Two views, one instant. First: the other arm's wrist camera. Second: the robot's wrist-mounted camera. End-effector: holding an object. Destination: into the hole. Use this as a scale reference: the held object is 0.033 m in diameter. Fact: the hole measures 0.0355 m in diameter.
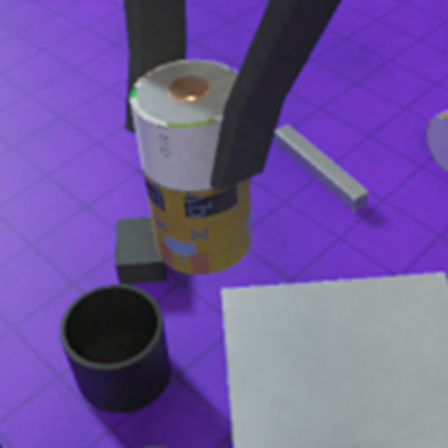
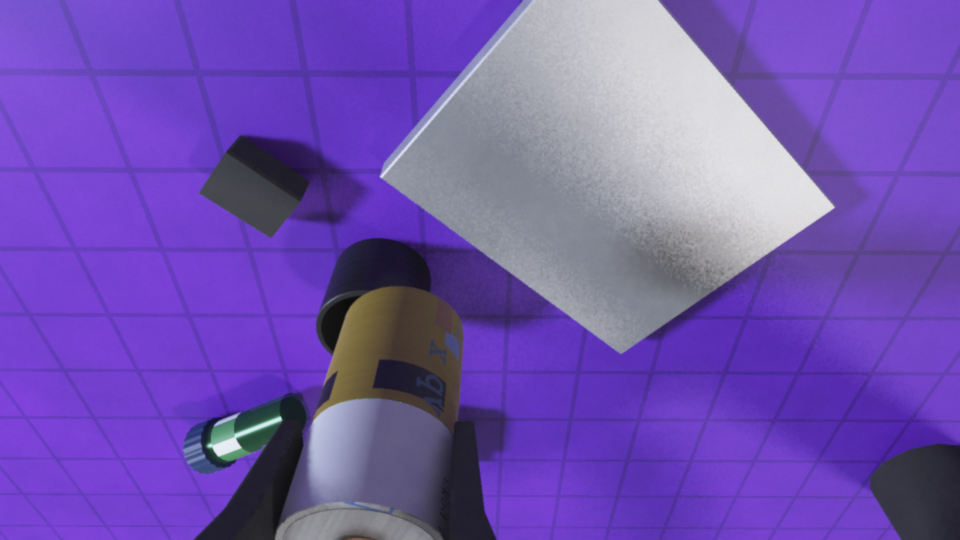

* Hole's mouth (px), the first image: (110, 324)
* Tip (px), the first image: (203, 238)
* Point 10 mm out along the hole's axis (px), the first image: (106, 308)
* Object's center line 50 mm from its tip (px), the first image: (192, 121)
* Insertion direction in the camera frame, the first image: [0.06, 0.65, 0.76]
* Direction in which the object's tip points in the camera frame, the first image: [0.07, 0.66, 0.74]
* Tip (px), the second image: (404, 332)
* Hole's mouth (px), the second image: (370, 333)
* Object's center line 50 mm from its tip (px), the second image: (372, 498)
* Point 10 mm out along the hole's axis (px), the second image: (366, 353)
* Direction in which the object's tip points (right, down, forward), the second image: [0.03, -0.60, 0.80]
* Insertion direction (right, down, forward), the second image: [0.00, -0.60, 0.80]
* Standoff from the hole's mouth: 35 mm
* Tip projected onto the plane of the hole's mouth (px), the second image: (415, 259)
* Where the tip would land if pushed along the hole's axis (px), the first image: (208, 300)
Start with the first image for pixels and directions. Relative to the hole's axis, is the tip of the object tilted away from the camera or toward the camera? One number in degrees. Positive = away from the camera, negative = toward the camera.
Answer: -1
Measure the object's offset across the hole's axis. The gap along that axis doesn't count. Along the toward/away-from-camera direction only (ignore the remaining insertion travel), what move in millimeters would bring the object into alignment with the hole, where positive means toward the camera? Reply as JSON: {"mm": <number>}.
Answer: {"mm": 3}
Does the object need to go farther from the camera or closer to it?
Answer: Closer to the camera, by 3 mm.
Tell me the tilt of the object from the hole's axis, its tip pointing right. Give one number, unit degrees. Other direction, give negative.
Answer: +1
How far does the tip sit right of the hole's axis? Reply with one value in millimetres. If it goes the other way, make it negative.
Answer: +37
